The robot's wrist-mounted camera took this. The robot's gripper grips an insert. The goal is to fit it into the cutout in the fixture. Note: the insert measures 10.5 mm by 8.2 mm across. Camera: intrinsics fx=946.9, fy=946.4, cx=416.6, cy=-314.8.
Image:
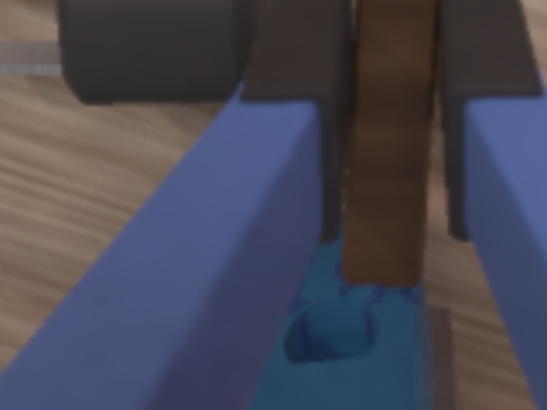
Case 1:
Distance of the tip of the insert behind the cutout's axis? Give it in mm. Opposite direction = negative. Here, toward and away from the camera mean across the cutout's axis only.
2.1
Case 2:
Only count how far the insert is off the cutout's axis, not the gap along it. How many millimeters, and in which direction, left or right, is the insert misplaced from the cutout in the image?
7.4 mm, right
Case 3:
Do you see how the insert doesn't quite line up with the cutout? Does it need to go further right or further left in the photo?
It needs to go further left.
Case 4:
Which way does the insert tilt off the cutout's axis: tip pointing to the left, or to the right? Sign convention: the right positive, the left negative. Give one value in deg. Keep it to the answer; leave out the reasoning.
-9
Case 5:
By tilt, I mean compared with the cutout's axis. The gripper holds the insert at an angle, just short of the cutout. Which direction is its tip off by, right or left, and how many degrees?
Left, 9 degrees
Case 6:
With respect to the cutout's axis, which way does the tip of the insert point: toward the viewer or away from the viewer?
Away
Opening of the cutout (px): (331, 335)
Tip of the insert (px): (382, 271)
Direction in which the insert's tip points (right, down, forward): [-0.06, 0.99, 0.16]
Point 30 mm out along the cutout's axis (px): (300, 117)
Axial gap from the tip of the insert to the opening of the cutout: 5.4 mm
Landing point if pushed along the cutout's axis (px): (387, 308)
